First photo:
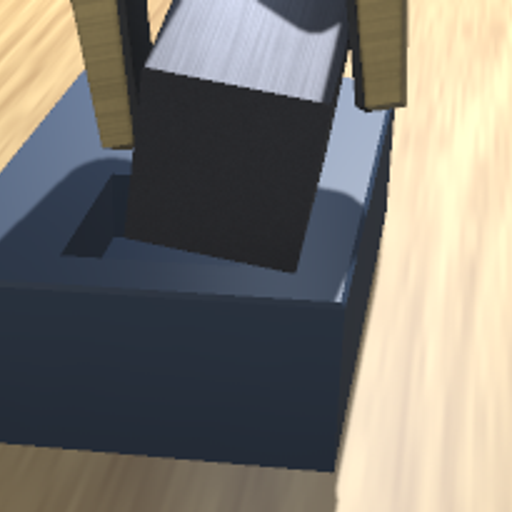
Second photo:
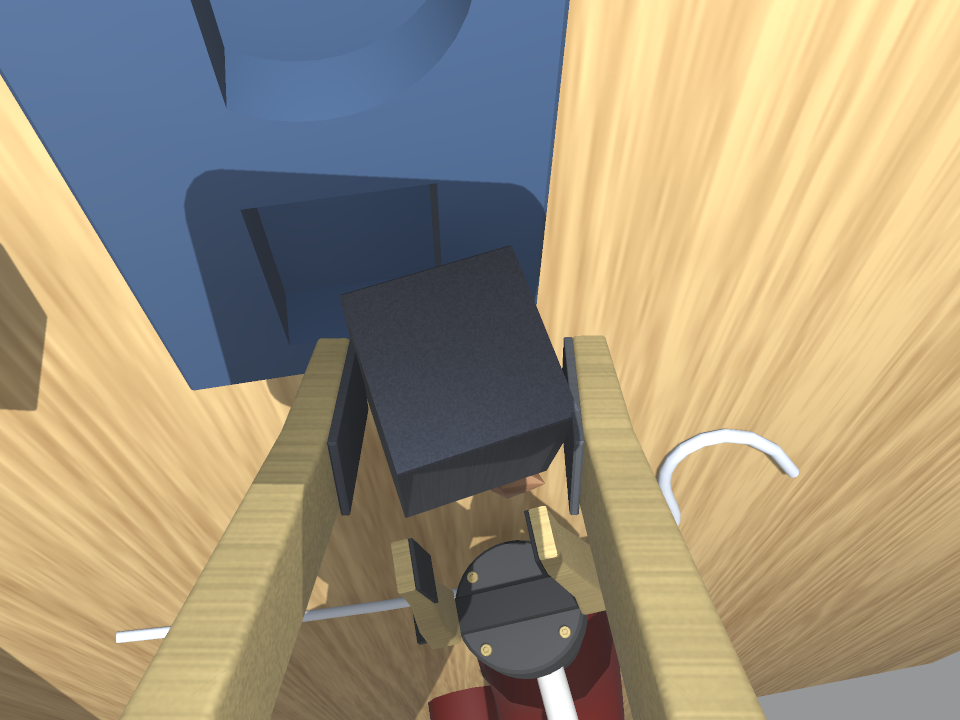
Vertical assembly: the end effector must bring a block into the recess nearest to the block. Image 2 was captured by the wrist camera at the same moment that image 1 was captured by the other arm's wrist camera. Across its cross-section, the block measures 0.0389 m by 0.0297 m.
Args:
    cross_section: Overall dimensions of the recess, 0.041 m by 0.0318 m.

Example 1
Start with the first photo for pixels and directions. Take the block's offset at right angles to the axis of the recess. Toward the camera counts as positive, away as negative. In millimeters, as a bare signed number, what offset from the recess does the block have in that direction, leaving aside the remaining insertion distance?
8
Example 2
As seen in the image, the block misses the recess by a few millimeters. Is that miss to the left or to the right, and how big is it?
To the right, 11 mm
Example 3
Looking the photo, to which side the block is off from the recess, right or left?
Right
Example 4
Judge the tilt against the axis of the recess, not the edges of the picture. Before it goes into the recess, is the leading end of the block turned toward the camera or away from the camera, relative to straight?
away
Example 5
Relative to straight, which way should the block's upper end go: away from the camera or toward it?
Its upper end should go away from the camera.
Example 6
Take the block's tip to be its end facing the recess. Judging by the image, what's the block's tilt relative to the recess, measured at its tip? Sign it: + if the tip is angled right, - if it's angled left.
-7°
